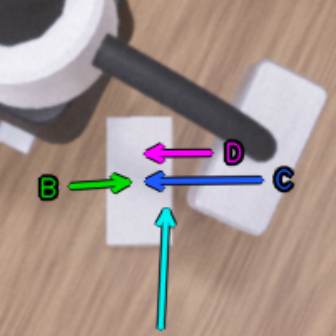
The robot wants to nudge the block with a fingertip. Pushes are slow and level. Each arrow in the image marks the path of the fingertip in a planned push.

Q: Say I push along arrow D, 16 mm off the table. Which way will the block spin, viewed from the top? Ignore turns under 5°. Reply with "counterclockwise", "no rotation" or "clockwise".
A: counterclockwise

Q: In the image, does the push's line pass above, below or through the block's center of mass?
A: Above it

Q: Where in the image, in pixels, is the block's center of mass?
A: (140, 182)

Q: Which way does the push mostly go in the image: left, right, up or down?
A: left

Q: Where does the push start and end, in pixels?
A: From (210, 152) to (147, 153)
